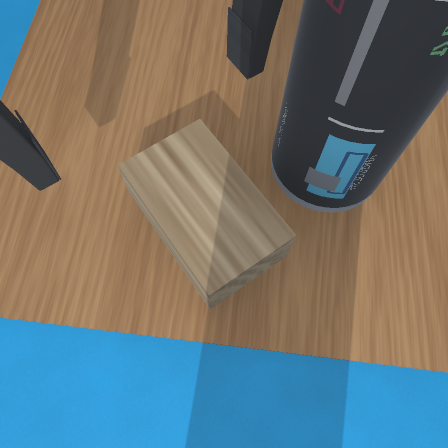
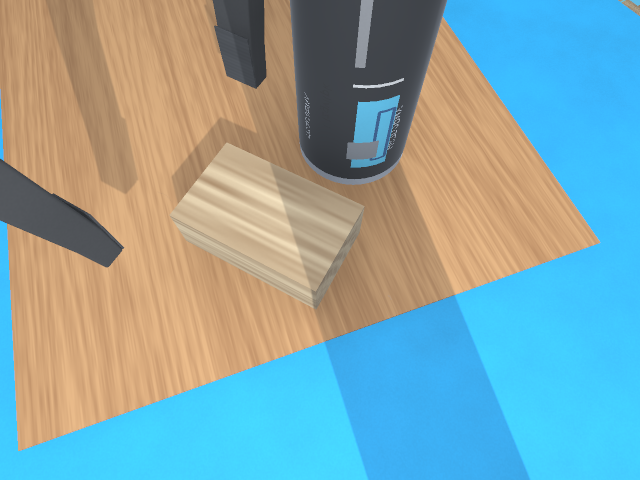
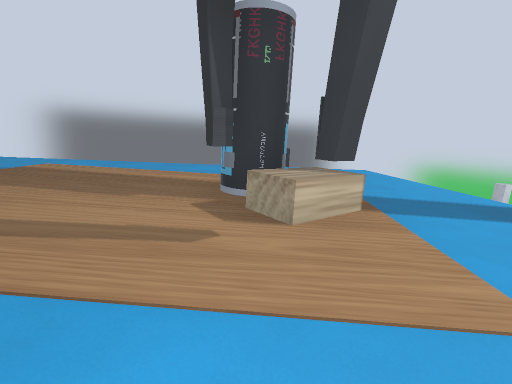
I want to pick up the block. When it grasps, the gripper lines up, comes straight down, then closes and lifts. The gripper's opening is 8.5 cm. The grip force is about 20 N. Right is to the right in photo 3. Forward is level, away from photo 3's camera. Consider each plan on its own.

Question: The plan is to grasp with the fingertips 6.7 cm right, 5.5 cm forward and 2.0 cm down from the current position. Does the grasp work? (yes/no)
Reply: no

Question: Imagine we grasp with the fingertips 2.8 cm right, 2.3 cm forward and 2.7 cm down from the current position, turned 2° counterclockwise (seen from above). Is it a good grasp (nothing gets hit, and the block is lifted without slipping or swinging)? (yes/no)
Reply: no

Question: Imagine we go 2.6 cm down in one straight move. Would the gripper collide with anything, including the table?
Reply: No
